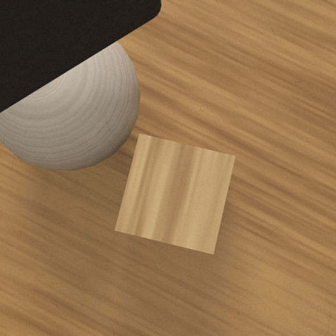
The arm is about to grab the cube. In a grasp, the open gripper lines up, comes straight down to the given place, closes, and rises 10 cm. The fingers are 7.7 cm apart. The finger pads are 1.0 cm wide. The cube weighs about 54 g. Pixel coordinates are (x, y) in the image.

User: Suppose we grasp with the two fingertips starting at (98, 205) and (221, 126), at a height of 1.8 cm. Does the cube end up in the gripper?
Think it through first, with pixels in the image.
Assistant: Way in: clear.
The fingers overlap it by 2.7 cm from their tips.
They meet a corner or a slope.
That's too steep for friction to hold.
Answer: No.
